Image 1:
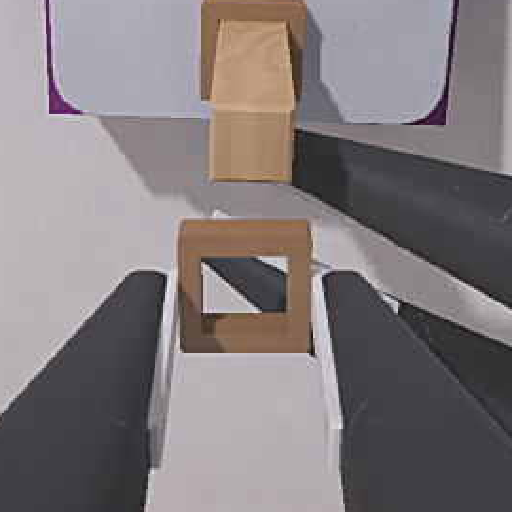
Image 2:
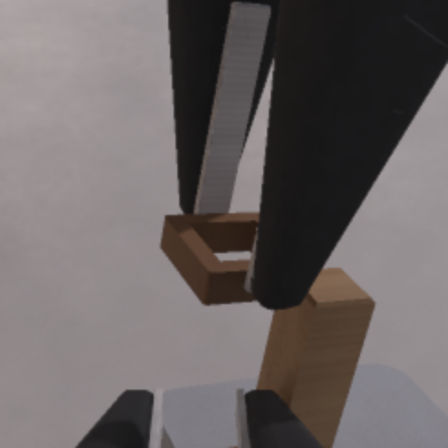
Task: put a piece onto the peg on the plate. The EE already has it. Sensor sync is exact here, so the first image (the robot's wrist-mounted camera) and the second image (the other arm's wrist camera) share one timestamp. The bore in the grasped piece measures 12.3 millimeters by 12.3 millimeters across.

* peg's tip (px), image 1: [251, 146]
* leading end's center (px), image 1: [244, 276]
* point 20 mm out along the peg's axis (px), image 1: [251, 207]
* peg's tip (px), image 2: [329, 284]
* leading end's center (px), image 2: [232, 271]
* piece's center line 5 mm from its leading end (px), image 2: [238, 244]
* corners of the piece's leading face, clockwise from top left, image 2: [157, 246], [256, 242], [310, 298], [202, 307]
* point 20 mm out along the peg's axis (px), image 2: [357, 176]
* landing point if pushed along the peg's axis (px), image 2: [228, 290]
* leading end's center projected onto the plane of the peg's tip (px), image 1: [245, 263]
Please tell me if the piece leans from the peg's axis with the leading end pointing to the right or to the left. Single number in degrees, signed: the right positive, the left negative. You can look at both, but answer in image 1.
0
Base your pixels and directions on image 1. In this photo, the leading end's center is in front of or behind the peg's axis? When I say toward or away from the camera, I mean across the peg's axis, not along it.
behind
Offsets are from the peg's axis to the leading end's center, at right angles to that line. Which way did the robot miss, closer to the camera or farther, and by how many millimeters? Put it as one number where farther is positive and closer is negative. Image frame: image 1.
+18.9 mm
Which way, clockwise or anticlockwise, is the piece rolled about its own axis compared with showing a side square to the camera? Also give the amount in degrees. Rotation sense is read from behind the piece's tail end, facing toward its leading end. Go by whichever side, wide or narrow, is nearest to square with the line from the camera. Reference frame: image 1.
0°
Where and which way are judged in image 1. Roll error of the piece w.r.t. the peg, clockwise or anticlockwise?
anticlockwise
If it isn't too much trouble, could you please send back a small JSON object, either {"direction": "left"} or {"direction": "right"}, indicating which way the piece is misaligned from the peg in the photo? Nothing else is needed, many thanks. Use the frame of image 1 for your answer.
{"direction": "left"}
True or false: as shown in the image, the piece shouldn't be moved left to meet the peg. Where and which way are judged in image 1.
True
